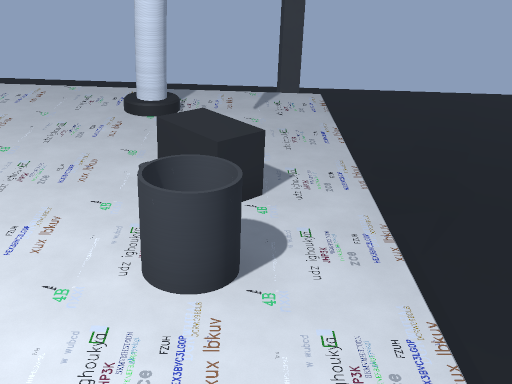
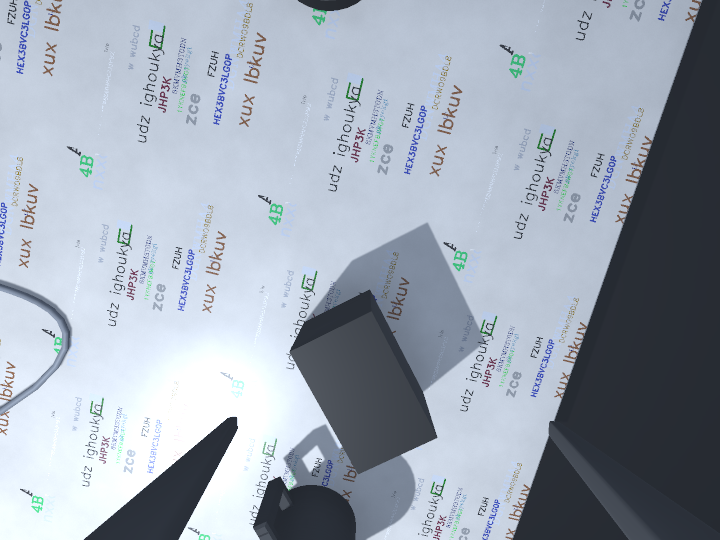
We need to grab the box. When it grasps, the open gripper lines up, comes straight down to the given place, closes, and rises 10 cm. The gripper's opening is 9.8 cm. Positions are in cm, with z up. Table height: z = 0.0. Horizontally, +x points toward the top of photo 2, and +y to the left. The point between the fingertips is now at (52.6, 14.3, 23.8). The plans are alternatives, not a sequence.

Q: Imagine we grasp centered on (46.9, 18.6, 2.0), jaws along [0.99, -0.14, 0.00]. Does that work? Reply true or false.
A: false

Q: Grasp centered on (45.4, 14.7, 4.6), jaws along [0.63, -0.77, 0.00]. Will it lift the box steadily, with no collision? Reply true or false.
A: true

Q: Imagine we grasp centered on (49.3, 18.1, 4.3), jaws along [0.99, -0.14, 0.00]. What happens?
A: It slips out as the fingers close.

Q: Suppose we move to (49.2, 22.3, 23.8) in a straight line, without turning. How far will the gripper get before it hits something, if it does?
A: All the way

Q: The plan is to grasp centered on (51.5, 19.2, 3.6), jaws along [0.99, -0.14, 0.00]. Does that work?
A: No

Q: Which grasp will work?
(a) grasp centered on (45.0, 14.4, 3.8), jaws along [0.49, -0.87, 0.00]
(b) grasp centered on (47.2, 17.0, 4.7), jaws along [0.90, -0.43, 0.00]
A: (a)

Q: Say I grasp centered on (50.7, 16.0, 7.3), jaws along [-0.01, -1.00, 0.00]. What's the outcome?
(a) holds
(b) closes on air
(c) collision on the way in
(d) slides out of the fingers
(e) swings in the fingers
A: d

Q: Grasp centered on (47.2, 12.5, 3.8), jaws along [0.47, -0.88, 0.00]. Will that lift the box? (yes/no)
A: no

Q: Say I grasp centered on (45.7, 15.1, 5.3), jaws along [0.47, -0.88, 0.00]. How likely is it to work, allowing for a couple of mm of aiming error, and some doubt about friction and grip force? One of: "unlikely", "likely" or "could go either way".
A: likely
